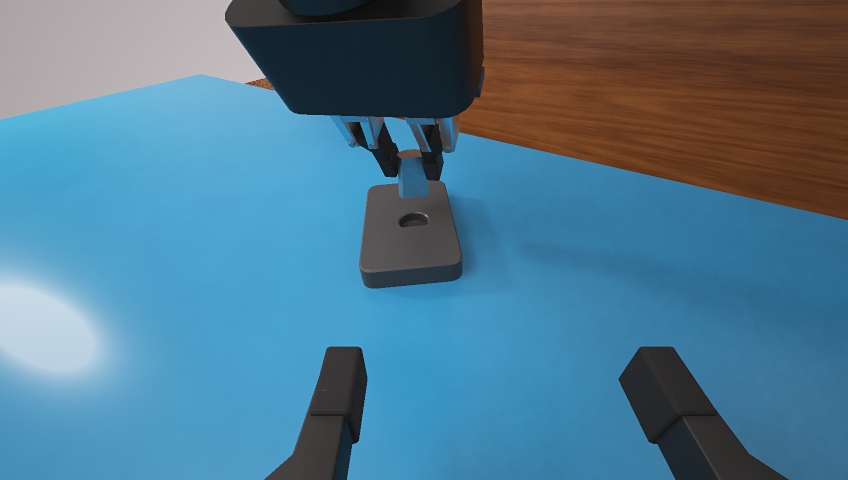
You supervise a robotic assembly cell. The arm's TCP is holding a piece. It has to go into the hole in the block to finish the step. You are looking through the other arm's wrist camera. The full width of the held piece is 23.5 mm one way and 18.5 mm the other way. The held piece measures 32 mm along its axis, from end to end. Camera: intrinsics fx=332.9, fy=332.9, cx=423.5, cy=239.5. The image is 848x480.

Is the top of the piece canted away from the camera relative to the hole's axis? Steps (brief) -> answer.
If it were straight, the piece would be seen about 59° from end-on
It's seen about 64° from end-on
Its top leans 64 - 59 = 5° away from the camera, so its leading end points towards the camera
Final answer: yes
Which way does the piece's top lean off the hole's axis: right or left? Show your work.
Leading end at (413, 193)
30 mm back along its center line: (412, 156)
If it were straight, that would be at (410, 158)
The difference has a component of 2.6 px right
At about 1.34 px/mm, that's 2.6 / 1.34 = 1.9 mm
Its top leans asin(1.9 / 30) = 4° that way, so its leading end points left
Final answer: right
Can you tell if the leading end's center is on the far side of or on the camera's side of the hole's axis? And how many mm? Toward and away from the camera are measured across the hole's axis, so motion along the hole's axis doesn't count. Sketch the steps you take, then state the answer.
Leading end at (413, 193), hole at (413, 220)
Gap along the axis ≈ 24.5 mm
Pushed straight in, it lands at (416, 218)
Its miss has a component of 1.6 px away from the camera
Scale that way ≈ 0.69 px/mm
Offset = 1.6 / 0.69 = 2.3 mm
Final answer: far side, 2.3 mm
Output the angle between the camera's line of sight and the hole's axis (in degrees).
55°
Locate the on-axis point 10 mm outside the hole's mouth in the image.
(412, 210)
